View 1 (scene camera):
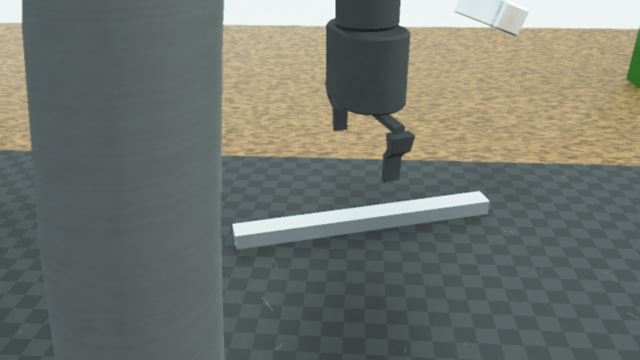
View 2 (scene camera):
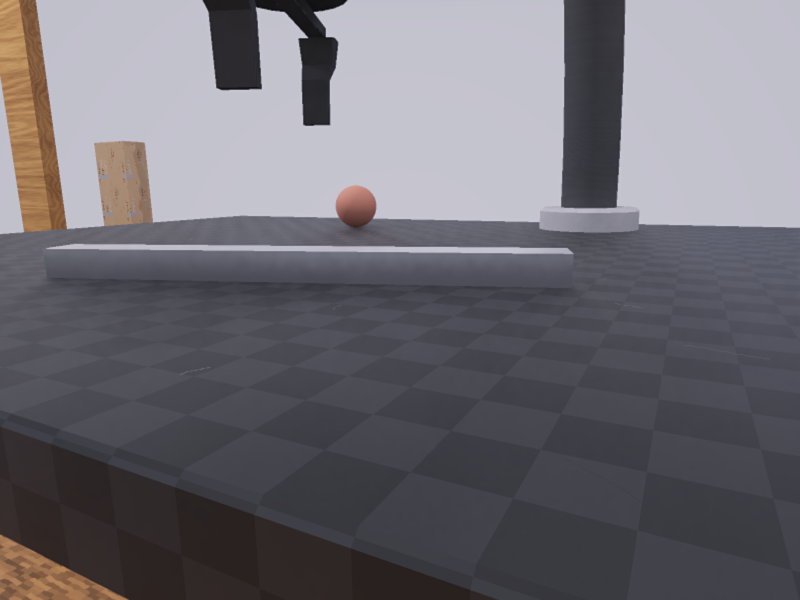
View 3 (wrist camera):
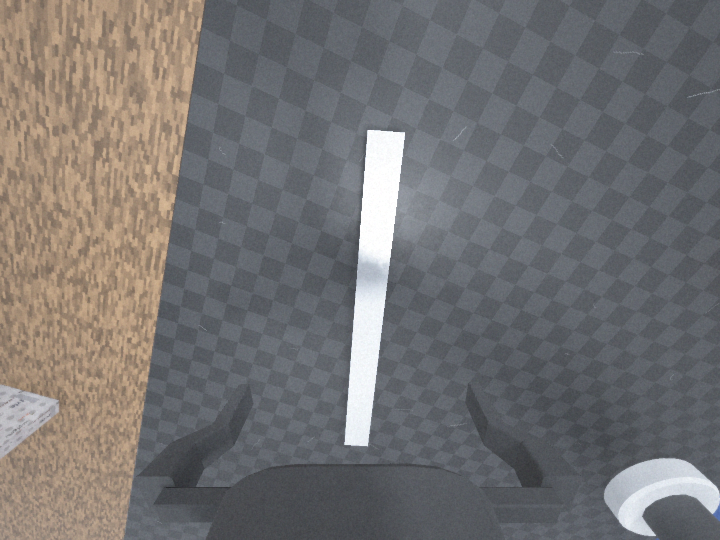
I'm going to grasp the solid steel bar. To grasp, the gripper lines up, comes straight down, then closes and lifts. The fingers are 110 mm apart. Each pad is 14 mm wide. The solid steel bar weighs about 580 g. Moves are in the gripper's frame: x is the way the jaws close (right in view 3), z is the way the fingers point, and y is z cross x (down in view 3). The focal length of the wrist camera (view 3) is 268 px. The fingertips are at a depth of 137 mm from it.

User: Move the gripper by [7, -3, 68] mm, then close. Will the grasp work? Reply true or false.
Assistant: true

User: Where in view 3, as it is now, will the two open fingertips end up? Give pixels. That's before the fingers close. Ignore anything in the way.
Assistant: [295, 319] and [443, 317]

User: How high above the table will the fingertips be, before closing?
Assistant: 7 mm

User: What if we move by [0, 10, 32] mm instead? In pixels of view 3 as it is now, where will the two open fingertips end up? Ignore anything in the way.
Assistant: [273, 366] and [446, 364]

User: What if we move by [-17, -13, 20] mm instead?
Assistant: [231, 348] and [425, 346]

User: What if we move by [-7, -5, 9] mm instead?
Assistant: [243, 374] and [448, 373]
